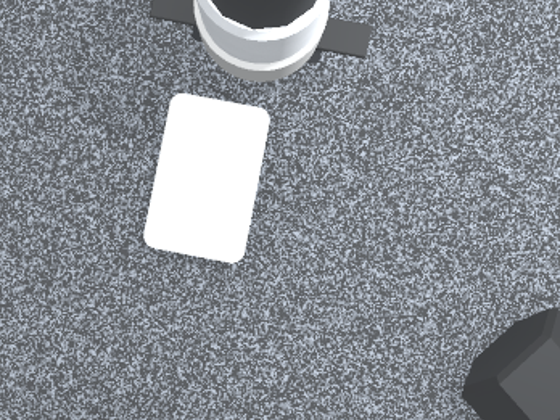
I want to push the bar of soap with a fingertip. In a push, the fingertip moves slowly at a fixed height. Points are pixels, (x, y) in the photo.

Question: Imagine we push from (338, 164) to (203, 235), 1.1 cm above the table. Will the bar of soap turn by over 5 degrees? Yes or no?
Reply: Yes
